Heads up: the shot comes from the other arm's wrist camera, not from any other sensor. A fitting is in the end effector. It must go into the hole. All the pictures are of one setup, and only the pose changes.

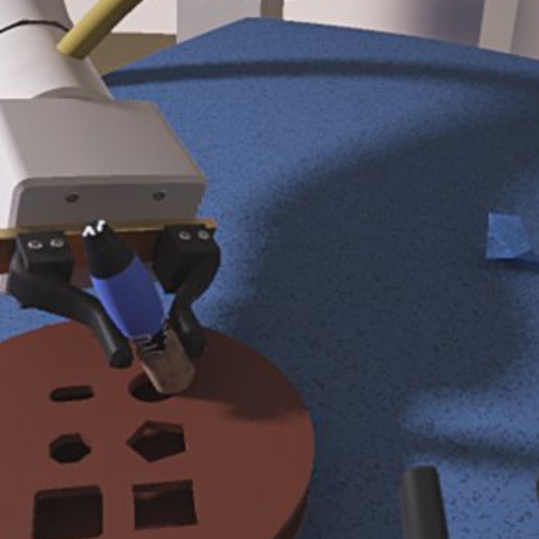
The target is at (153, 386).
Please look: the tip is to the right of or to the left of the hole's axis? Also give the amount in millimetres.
8 mm right
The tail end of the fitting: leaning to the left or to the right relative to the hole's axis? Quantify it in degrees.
19° left
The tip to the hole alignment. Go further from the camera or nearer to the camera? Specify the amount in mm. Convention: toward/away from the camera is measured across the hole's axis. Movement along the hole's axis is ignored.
0 mm

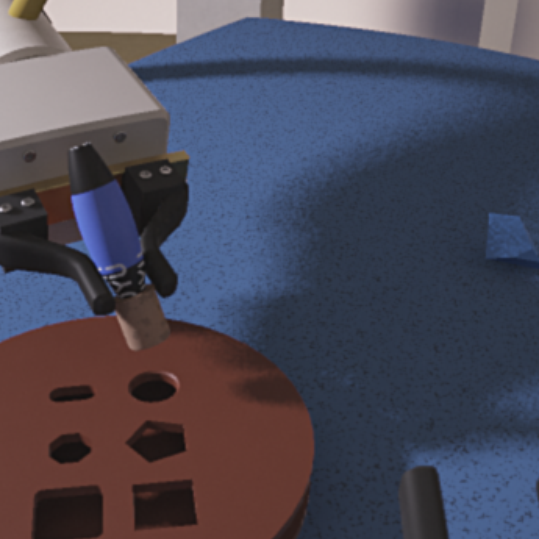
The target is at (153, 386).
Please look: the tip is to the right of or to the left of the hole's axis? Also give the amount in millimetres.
0 mm
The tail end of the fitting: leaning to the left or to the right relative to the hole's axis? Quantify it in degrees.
16° left
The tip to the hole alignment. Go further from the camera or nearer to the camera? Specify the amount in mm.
0 mm

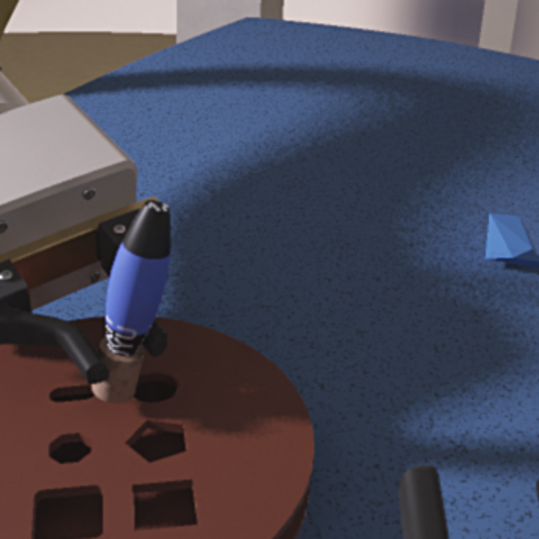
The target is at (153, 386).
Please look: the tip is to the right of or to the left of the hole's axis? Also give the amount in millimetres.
14 mm left
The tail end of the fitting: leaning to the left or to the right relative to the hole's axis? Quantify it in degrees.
16° right
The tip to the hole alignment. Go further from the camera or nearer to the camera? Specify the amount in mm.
7 mm further

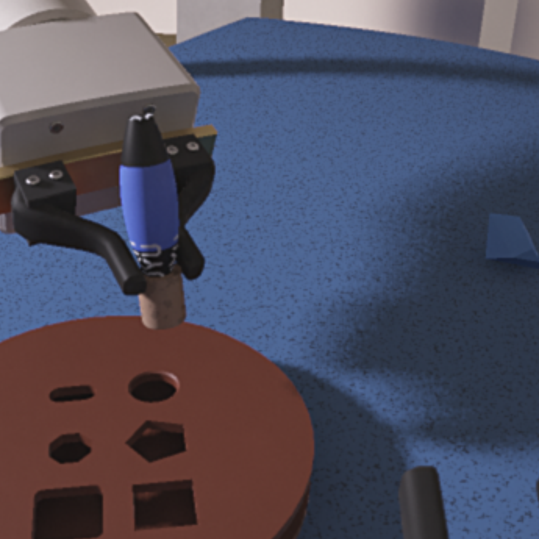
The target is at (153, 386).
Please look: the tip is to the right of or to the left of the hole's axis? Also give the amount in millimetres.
5 mm right
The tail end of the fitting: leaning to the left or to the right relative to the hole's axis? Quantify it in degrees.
4° left
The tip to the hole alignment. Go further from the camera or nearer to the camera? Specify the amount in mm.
2 mm nearer

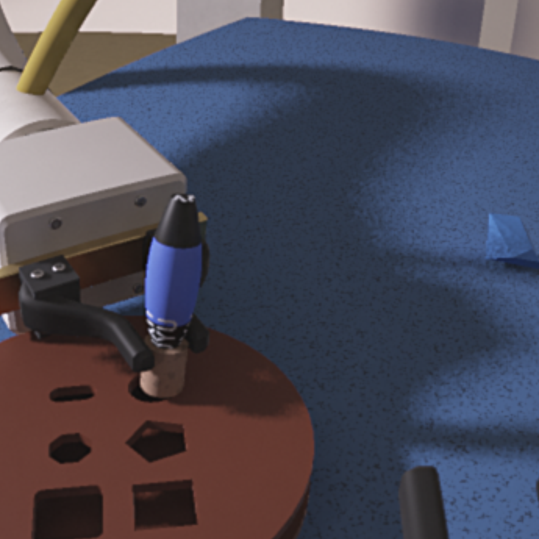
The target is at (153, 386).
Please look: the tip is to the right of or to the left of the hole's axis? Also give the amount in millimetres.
3 mm right
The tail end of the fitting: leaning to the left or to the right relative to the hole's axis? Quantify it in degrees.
8° right
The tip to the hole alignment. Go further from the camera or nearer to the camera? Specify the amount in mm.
3 mm further

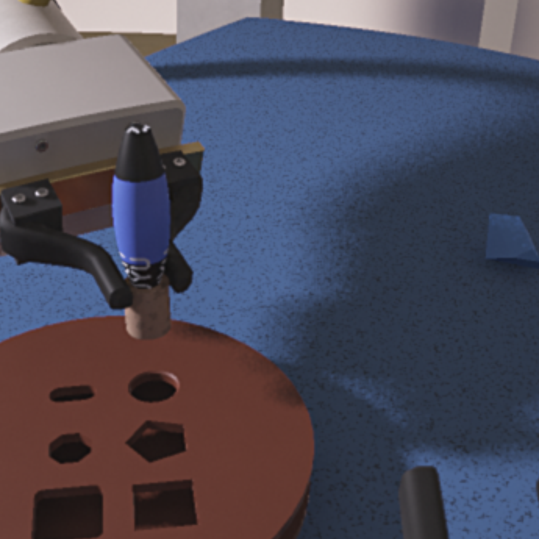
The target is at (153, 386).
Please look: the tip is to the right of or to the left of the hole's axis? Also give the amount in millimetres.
0 mm
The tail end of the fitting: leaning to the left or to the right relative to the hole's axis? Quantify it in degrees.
0°
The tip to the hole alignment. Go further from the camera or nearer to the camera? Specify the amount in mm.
0 mm

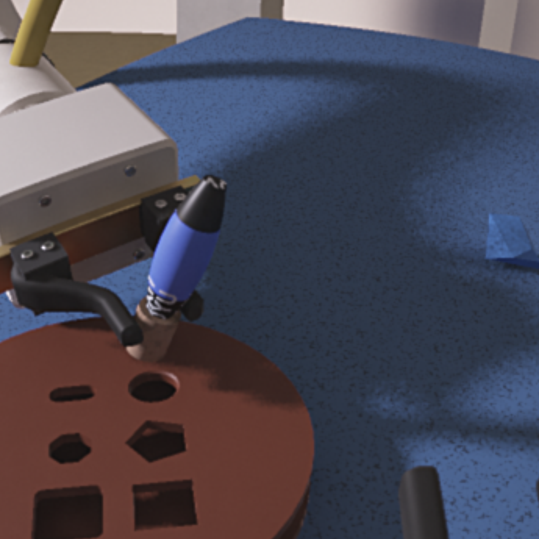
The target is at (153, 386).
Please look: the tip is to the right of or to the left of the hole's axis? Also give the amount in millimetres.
2 mm left
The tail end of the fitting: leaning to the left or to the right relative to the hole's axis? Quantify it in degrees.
20° right
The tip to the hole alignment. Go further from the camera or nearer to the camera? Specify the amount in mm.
7 mm nearer

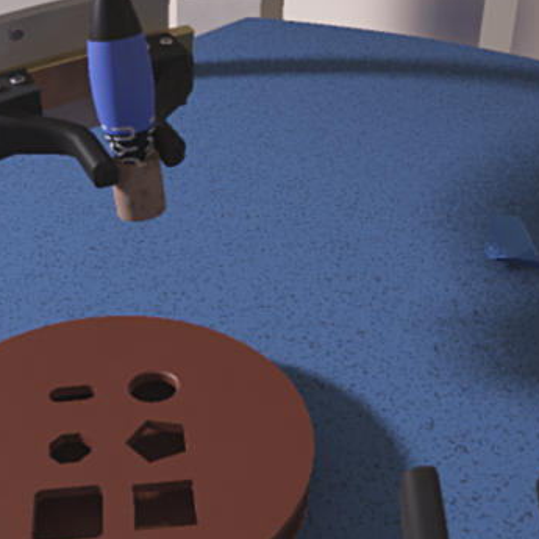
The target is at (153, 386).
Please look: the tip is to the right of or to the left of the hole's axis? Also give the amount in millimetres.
0 mm
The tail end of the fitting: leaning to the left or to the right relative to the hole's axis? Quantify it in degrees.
5° left
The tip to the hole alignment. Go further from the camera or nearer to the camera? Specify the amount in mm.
0 mm
